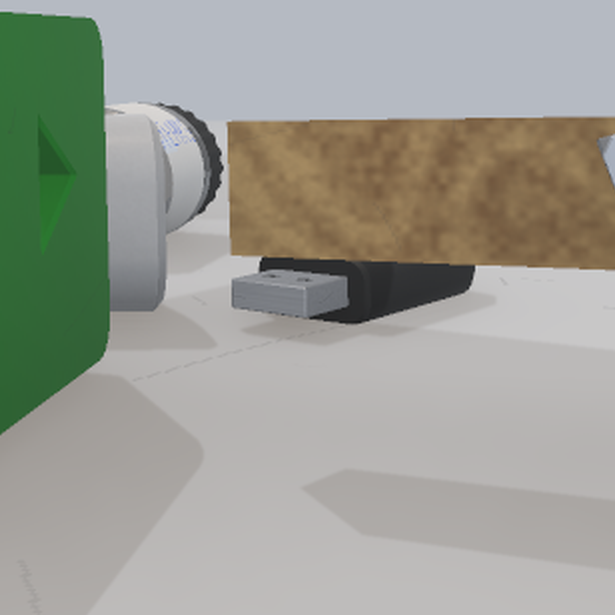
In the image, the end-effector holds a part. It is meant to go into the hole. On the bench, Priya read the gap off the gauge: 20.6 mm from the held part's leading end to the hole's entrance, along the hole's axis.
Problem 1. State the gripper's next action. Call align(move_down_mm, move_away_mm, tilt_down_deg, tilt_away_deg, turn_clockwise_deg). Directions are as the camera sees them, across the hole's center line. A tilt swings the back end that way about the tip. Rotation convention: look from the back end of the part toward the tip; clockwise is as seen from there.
align(-0.1, 0.0, 0, 0, 0)
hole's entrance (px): (52, 181)
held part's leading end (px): (236, 184)
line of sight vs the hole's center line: 72°
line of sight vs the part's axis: 79°
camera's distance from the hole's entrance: 15.2 cm
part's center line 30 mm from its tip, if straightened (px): (559, 189)
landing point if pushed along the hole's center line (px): (52, 182)
